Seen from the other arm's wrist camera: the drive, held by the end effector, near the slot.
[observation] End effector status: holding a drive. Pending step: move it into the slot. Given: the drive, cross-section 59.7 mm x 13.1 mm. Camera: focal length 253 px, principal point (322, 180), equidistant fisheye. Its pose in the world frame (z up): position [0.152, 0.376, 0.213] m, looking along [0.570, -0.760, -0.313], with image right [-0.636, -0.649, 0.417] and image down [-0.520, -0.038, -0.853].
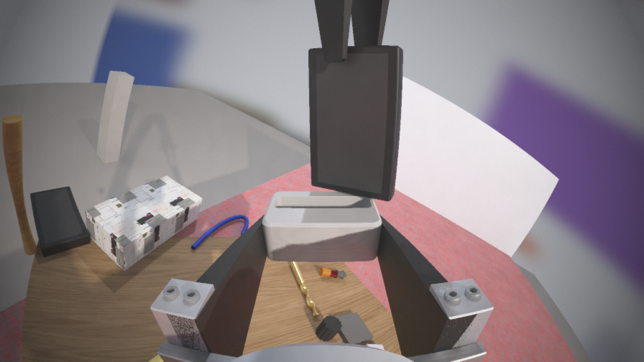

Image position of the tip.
(351, 190)

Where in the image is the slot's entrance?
(322, 201)

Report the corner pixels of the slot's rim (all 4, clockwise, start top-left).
(276, 195), (368, 195), (372, 207), (272, 207)

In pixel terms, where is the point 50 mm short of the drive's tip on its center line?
(353, 119)

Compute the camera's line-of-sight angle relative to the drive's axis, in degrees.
65°

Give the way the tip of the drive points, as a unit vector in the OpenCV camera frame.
[0.01, 0.92, 0.39]

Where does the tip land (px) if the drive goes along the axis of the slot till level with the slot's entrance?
(351, 193)

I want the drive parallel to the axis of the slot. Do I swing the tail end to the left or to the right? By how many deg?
right, 1°

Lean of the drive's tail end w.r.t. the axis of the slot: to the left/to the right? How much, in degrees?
left, 1°

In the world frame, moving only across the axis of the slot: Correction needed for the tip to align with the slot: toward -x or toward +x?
+x

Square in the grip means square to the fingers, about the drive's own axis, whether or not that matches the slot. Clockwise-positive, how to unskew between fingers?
+29°

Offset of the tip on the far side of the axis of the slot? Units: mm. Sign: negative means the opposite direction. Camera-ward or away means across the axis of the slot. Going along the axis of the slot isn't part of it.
14.7

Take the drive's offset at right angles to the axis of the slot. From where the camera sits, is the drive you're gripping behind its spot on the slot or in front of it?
Behind

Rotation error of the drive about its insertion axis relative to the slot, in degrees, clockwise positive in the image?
+28

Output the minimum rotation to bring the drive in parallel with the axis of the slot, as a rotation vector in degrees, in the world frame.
[0, -1, 0]

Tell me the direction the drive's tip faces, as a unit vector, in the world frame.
[-0.27, -0.34, -0.90]
